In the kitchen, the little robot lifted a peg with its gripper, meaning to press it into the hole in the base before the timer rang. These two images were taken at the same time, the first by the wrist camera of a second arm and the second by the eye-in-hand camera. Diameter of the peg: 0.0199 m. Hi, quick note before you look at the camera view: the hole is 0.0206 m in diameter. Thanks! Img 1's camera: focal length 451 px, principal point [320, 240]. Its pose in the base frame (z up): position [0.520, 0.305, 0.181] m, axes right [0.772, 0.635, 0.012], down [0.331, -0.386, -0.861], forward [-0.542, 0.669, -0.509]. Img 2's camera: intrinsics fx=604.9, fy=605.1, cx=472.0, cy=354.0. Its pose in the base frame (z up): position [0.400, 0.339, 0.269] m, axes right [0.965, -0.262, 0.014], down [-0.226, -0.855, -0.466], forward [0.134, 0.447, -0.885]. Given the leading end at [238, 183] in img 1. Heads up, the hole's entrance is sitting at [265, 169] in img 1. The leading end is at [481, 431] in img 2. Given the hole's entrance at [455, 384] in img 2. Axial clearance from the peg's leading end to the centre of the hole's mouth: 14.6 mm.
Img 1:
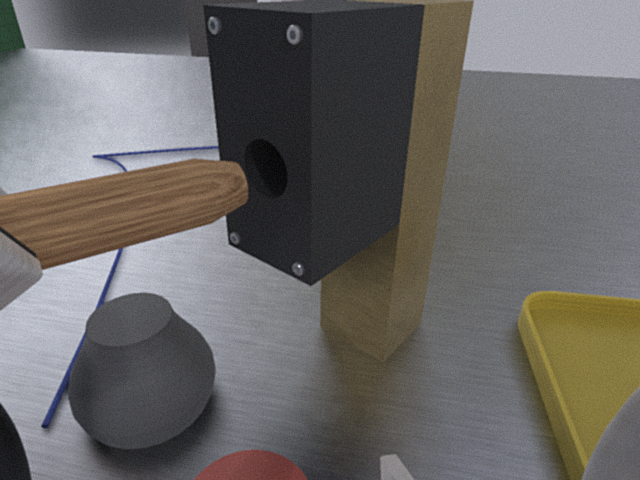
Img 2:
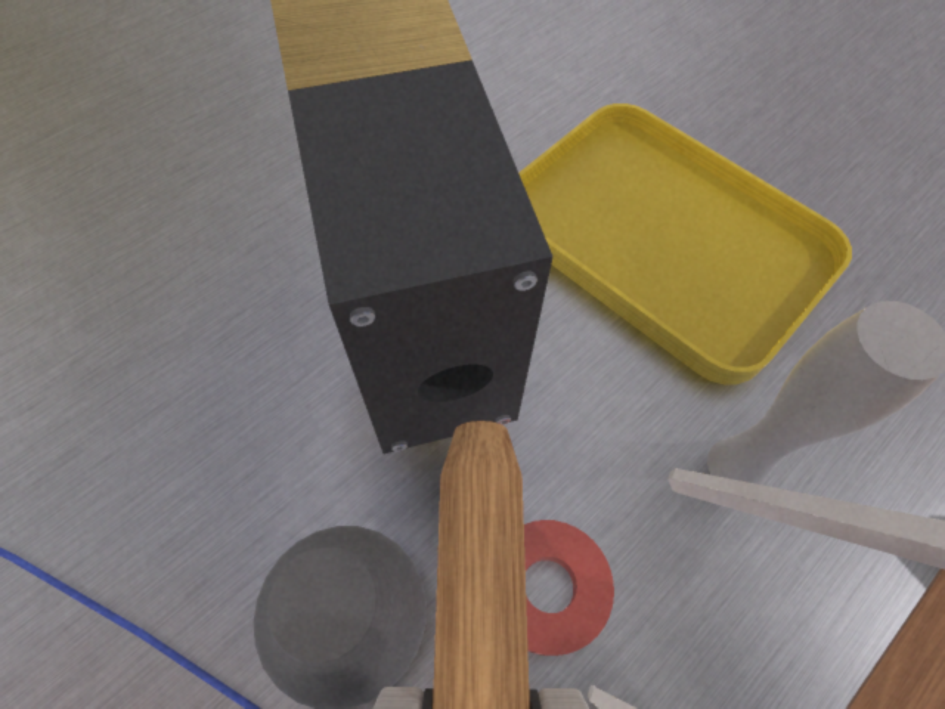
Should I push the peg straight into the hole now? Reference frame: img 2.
No. Tilt the peg's rear end 15° right and 2° to the far side, pivoting on its leading end. Move the peg 3.0 mm left. Then push it straight in.
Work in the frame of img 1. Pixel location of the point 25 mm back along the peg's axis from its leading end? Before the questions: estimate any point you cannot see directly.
[158, 201]
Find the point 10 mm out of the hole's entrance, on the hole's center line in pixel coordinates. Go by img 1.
[243, 178]
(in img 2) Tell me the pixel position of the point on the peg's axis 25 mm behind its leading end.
[481, 532]
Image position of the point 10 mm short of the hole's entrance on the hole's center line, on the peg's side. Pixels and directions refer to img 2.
[465, 418]
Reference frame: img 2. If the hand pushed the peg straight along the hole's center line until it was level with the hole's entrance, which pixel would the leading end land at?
[466, 380]
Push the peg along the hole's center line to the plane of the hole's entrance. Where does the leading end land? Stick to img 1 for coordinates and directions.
[271, 169]
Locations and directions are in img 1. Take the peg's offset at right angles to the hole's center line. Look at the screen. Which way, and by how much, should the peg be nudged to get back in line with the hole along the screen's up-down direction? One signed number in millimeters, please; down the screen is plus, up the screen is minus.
-0.9 mm
